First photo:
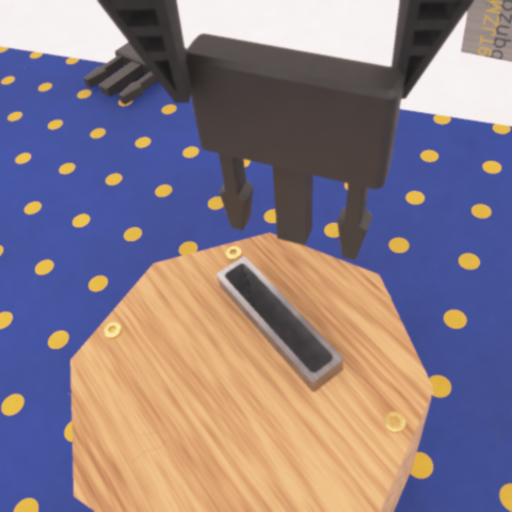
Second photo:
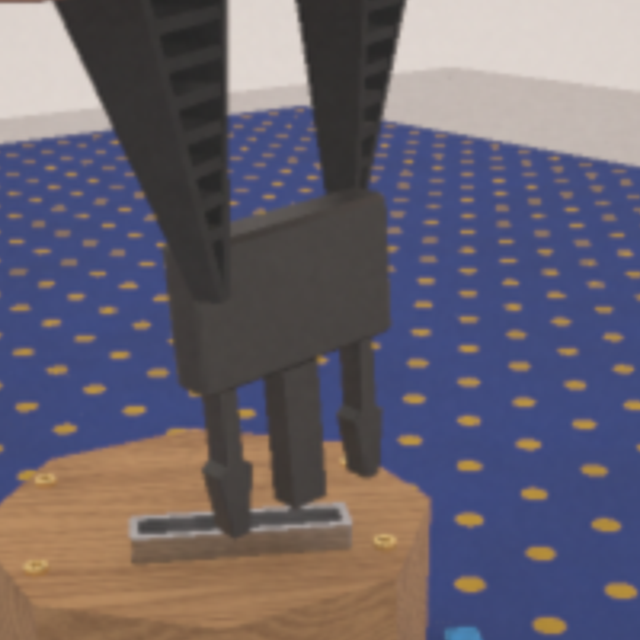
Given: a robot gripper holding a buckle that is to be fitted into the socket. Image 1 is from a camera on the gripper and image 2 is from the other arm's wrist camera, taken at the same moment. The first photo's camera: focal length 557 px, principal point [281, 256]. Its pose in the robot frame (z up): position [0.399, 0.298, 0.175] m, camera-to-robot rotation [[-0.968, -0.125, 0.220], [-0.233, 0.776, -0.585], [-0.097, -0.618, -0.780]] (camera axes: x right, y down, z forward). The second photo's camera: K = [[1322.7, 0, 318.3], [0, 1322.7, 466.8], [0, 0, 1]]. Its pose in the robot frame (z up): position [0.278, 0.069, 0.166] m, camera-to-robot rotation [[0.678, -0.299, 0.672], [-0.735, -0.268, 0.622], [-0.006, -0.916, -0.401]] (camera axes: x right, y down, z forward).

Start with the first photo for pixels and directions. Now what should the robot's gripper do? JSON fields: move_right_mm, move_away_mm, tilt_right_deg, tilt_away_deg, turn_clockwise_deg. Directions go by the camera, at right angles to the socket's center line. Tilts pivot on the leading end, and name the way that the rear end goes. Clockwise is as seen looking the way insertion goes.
{"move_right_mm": -7.8, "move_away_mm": -15.4, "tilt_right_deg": -3, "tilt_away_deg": 2, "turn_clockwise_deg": 33}
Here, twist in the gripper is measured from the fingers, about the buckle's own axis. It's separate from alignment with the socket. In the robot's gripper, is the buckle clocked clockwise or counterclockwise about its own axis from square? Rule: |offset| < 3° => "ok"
clockwise
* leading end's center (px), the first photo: [294, 235]
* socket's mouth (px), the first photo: [275, 313]
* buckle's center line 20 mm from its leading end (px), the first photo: [293, 178]
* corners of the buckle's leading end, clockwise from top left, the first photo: [238, 211], [361, 242], [355, 260], [229, 227]
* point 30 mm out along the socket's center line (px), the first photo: [259, 234]
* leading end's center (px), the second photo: [300, 499]
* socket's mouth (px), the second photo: [240, 520]
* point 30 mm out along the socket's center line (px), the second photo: [235, 366]
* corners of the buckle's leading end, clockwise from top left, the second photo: [214, 528], [359, 463], [381, 472], [235, 539]
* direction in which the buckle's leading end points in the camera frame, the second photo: [0.06, 0.90, 0.44]
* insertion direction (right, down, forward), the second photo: [0.01, 0.92, 0.40]
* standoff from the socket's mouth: 0.0103 m
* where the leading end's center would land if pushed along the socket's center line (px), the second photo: [301, 552]
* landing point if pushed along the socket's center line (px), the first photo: [297, 260]
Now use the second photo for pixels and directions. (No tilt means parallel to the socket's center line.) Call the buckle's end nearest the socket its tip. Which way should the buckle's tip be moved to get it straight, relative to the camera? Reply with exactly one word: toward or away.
toward
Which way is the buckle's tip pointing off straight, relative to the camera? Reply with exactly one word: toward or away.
away
